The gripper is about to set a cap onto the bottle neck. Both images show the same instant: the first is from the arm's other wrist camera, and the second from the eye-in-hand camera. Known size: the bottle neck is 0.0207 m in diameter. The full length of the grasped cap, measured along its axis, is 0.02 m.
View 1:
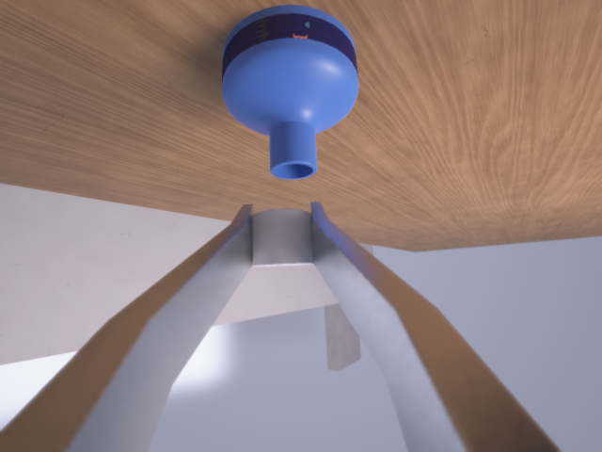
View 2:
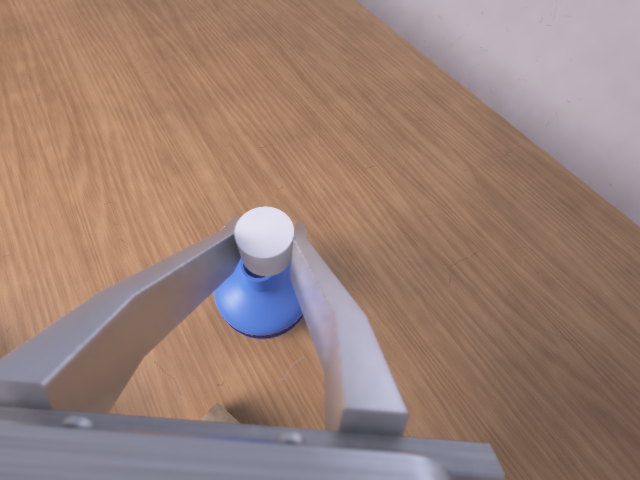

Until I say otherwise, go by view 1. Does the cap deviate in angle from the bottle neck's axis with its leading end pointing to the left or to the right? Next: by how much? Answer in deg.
0 degrees
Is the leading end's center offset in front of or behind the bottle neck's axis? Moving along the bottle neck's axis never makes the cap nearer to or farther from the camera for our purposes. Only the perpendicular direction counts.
In front
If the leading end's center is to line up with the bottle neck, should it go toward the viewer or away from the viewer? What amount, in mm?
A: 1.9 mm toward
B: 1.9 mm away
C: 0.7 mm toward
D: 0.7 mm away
B
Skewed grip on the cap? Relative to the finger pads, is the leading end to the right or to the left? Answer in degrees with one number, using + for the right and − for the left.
0
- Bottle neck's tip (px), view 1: (293, 171)
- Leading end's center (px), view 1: (281, 215)
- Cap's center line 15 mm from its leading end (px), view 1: (282, 251)
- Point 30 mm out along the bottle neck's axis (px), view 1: (296, 240)
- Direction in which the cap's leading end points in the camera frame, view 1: [-0.04, -0.98, 0.19]
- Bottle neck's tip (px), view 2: (259, 262)
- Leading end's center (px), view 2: (267, 252)
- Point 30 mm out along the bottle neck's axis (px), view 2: (253, 237)
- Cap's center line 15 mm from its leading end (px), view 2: (265, 237)
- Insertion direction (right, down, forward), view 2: [-0.08, 0.47, 0.88]
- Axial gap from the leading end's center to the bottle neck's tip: 19.7 mm
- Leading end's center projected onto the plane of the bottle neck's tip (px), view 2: (269, 267)
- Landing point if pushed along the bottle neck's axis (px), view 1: (280, 170)
